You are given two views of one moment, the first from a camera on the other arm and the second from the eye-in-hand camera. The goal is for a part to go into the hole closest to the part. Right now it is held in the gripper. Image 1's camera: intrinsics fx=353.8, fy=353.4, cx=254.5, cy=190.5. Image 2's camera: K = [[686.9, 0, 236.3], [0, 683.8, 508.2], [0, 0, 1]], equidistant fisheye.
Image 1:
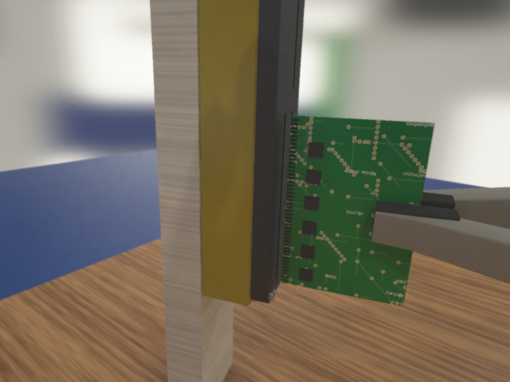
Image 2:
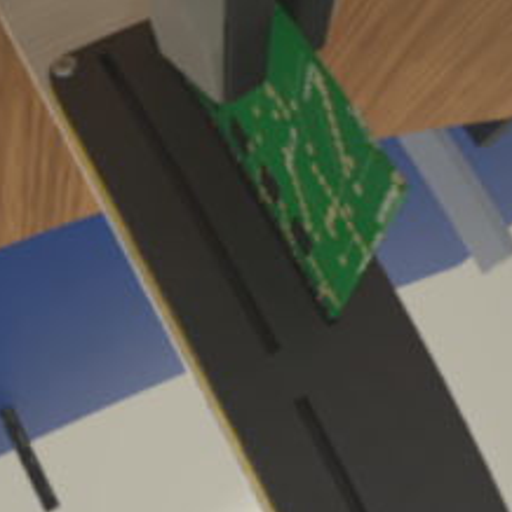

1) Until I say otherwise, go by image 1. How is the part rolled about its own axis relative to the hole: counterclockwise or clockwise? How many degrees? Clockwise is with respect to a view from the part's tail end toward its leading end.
0°
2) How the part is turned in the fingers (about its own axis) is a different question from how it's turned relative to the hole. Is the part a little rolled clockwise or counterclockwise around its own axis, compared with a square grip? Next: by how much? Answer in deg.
clockwise, 12°
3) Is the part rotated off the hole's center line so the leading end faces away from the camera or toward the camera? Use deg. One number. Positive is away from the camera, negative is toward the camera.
0
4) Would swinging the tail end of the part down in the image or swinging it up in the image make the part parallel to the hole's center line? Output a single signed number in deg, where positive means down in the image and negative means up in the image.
0
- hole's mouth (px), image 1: [280, 203]
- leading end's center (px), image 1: [286, 204]
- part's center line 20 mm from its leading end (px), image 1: [323, 209]
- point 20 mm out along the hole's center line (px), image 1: [317, 208]
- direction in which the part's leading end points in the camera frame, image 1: [-0.95, -0.12, 0.30]
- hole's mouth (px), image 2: [237, 159]
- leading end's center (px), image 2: [237, 154]
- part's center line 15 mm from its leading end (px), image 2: [238, 122]
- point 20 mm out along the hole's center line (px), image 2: [238, 117]
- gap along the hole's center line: 3 mm
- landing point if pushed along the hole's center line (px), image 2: [237, 160]
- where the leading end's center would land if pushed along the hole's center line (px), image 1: [280, 203]
